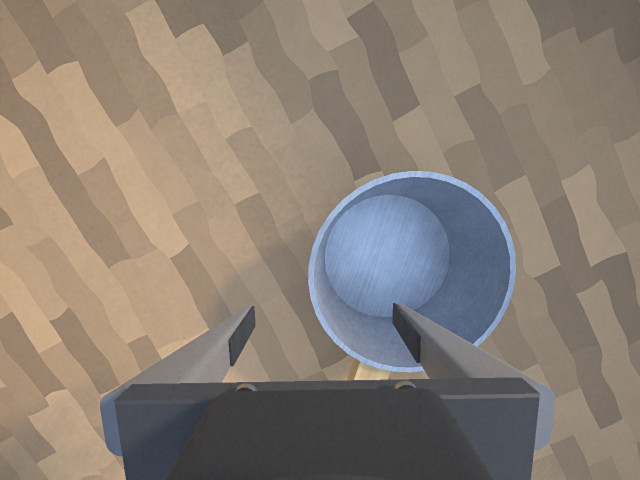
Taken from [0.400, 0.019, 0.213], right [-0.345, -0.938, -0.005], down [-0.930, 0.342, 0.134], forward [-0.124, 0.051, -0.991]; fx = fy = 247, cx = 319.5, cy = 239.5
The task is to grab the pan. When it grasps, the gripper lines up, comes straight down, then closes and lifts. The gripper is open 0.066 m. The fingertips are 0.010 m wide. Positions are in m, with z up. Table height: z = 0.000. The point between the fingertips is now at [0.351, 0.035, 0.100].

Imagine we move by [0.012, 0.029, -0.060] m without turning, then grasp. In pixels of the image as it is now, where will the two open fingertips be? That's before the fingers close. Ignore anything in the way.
[233, 278] and [325, 276]

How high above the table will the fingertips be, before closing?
0.040 m

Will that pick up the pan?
Yes.

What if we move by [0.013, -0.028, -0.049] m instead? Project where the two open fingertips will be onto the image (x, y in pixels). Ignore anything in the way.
[306, 252] and [406, 250]

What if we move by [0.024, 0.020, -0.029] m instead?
[222, 268] and [333, 265]
